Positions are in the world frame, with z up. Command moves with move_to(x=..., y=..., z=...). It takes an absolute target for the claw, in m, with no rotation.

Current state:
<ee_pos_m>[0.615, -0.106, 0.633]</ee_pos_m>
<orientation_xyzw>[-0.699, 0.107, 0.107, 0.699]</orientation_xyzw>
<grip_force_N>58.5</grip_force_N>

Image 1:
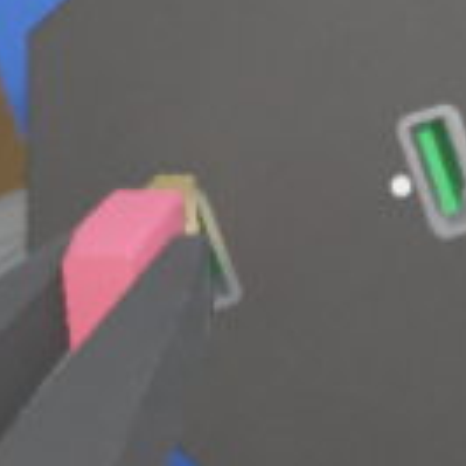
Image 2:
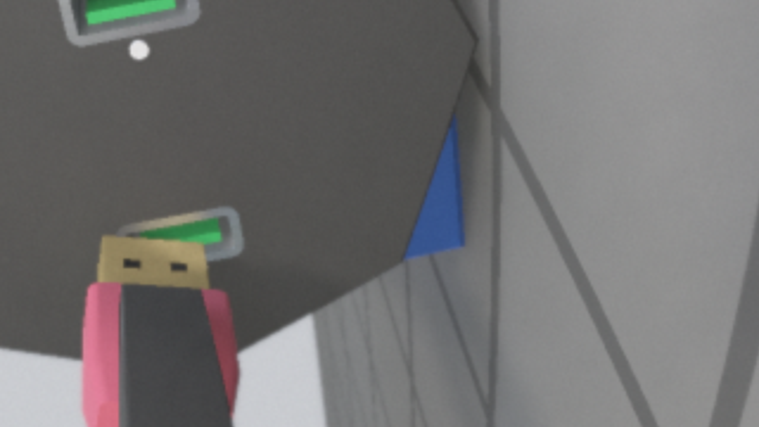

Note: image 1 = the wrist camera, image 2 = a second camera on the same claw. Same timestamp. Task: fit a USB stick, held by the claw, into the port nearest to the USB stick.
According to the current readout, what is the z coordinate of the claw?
0.633 m
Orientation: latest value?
[-0.699, 0.107, 0.107, 0.699]
